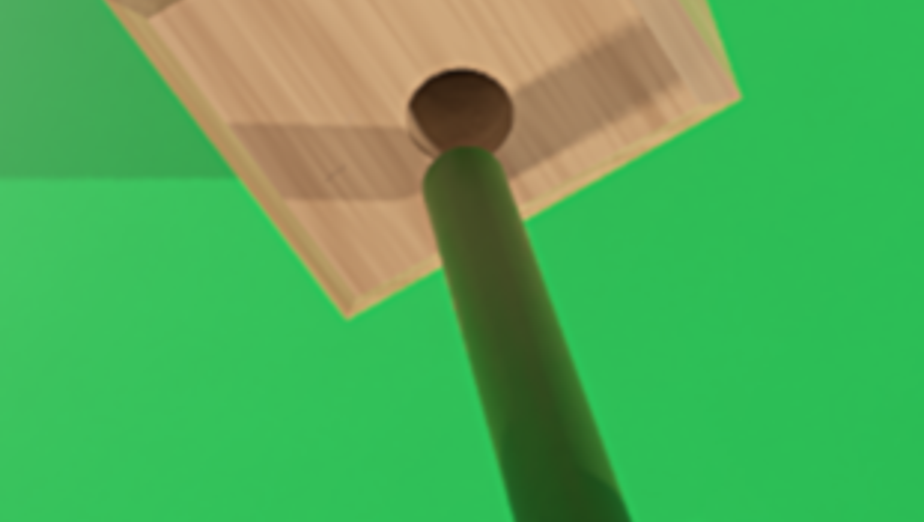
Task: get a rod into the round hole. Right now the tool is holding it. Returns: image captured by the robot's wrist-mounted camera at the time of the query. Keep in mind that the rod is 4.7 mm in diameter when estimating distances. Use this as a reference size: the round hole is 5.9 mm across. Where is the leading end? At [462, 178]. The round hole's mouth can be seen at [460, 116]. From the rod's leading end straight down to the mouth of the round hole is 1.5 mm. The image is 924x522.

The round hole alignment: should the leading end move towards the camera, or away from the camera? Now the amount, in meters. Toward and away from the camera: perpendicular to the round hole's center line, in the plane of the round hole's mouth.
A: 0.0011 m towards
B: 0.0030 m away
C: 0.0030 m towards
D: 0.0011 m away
C

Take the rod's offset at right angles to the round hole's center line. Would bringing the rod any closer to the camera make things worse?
No

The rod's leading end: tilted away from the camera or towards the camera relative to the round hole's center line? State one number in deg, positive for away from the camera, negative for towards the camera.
1

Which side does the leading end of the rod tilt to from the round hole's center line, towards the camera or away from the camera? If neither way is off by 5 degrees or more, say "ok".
ok

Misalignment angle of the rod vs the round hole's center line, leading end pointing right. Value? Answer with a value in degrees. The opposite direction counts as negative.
-6

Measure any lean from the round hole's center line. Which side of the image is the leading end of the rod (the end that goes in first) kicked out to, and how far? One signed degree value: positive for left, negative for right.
6°

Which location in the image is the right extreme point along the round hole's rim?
[514, 111]

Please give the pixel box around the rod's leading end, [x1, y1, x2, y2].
[432, 151, 491, 206]

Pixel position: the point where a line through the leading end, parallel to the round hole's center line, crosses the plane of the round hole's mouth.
[460, 165]
